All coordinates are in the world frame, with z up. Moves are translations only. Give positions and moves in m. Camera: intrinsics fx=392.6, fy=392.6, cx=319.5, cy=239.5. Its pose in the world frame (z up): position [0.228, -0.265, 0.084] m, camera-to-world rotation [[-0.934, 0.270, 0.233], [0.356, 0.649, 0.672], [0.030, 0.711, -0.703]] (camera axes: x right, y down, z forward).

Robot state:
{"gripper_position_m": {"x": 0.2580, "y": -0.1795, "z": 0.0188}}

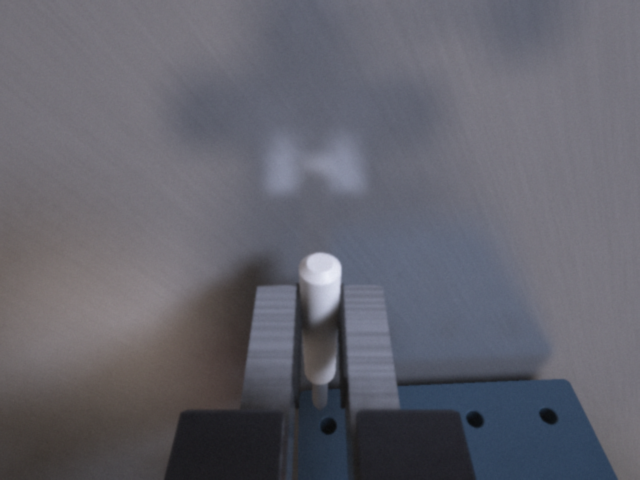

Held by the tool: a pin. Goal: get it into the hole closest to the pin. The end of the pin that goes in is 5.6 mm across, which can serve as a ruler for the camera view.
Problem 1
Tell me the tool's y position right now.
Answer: -0.1795 m
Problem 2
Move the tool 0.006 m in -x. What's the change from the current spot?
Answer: {"x": -0.0060, "y": 0.0000, "z": 0.0000}
